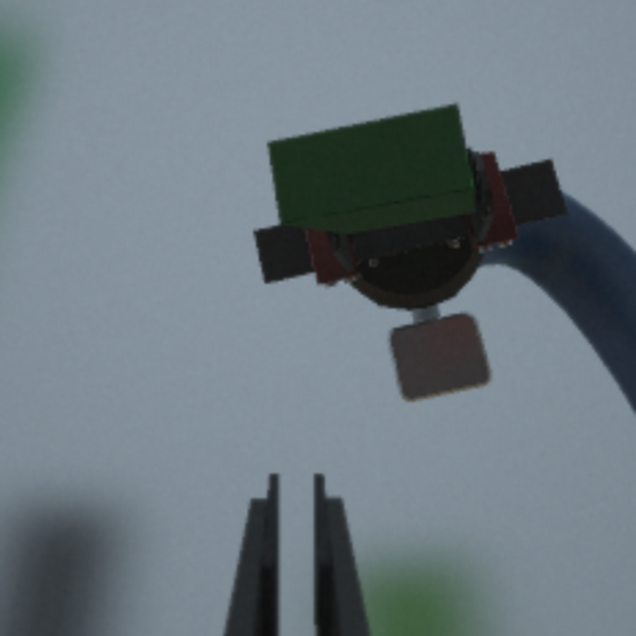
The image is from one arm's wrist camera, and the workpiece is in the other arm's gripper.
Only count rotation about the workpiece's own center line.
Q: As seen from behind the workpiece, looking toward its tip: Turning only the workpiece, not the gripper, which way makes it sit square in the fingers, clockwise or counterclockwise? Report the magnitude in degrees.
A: clockwise, 4.0°
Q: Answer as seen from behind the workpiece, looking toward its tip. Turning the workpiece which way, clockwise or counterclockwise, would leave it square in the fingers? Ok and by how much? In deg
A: clockwise, 4.0°
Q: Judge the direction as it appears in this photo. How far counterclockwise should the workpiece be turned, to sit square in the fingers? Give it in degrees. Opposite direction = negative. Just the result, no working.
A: 4.0
